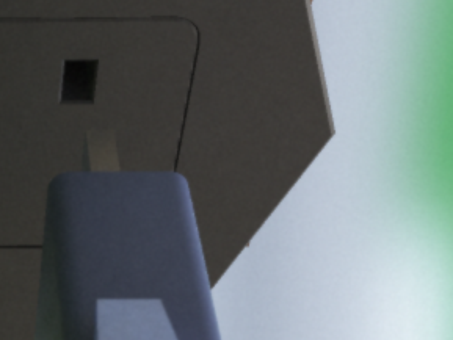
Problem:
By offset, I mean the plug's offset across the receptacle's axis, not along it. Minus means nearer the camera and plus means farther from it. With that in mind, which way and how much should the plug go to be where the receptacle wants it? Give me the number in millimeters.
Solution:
-1.7 mm

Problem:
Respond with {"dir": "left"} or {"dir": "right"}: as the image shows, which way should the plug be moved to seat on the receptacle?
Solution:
{"dir": "left"}
